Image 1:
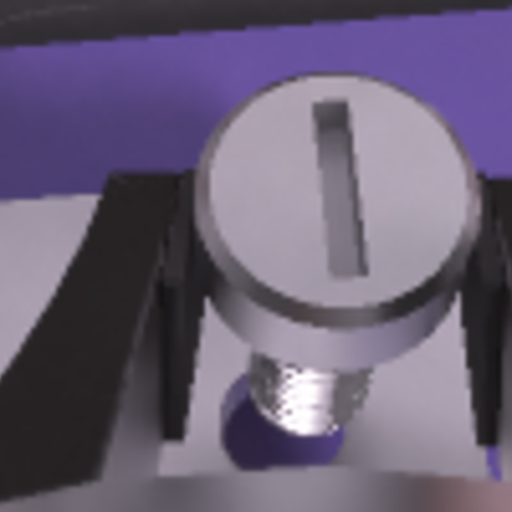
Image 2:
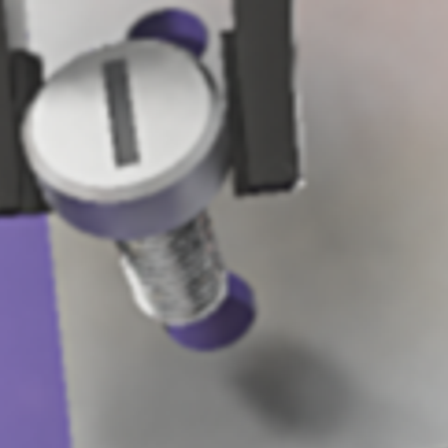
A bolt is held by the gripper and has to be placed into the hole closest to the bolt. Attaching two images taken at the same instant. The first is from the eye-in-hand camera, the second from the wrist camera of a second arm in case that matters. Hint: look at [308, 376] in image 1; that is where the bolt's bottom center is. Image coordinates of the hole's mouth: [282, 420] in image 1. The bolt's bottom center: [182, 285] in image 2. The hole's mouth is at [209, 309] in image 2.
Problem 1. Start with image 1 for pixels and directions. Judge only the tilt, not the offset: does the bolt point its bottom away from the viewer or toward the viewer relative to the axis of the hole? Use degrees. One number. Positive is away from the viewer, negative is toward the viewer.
0
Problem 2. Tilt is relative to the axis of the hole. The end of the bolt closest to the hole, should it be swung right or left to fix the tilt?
It should be swung right.
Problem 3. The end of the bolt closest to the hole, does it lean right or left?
It leans left.
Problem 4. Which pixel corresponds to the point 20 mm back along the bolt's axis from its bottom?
[323, 283]
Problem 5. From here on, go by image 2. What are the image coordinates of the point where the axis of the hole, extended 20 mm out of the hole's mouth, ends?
[191, 223]
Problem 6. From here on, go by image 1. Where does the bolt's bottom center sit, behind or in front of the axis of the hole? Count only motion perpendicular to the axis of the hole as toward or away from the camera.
behind
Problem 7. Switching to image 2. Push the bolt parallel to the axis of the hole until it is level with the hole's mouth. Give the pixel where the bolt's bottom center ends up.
[189, 319]
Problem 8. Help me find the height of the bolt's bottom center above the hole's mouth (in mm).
8
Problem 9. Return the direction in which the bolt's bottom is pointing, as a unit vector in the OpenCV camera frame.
[0.11, 0.62, 0.78]
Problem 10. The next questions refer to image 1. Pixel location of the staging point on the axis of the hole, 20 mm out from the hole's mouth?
[278, 336]
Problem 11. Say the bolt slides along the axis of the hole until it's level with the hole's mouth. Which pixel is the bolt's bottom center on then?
[309, 409]
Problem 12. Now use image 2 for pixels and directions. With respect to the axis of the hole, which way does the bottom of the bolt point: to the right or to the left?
right
